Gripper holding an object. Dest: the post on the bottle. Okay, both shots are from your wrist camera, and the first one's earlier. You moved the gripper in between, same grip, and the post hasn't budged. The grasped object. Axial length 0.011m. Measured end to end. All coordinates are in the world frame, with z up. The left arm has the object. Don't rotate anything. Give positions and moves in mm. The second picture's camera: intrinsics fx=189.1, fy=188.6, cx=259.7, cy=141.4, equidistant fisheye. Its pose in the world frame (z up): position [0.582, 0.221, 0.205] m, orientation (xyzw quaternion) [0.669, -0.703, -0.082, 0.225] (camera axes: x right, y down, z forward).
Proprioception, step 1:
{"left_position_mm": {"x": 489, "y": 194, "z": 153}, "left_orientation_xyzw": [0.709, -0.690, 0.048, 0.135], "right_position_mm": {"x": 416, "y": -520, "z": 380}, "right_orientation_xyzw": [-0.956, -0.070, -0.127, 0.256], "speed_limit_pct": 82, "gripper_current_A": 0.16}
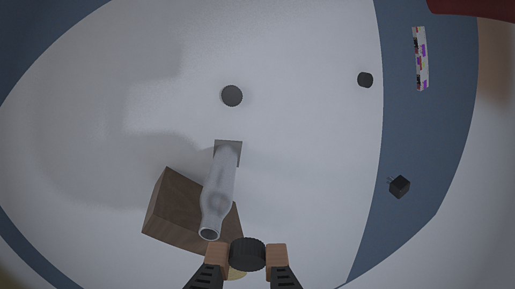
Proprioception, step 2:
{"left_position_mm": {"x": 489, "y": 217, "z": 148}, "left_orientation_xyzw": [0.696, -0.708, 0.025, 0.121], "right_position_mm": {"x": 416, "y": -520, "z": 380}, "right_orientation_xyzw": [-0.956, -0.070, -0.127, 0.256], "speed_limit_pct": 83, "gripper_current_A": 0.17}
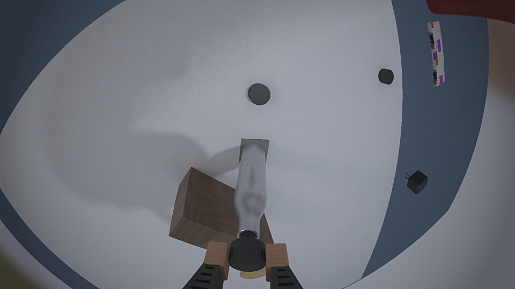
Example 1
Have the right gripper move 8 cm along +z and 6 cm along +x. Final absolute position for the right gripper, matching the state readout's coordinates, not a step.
{"x": 476, "y": -520, "z": 460}

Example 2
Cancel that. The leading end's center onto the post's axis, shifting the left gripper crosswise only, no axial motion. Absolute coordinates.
{"x": 489, "y": 217, "z": 148}

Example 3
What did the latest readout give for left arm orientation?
[0.696, -0.708, 0.025, 0.121]
